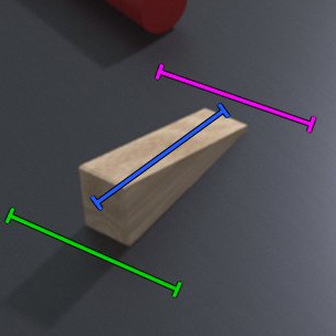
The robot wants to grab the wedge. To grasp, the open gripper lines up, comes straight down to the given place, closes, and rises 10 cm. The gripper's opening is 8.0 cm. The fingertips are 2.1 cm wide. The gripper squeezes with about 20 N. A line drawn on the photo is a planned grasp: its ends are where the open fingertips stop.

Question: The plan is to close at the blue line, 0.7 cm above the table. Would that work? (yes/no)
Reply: no
